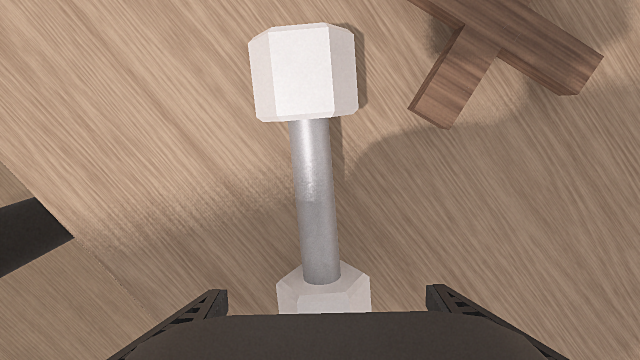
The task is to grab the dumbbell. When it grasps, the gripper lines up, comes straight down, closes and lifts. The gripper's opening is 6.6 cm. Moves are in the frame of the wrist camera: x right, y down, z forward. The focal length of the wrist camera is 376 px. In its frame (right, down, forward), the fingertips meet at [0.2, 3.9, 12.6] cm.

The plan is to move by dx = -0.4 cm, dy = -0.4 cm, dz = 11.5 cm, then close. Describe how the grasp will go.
It swings in the fingers, since they grip too far from its center of mass.

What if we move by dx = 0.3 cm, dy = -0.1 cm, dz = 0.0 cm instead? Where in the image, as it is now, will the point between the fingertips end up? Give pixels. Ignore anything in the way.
[336, 293]

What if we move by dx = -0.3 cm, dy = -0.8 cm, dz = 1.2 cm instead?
[318, 265]
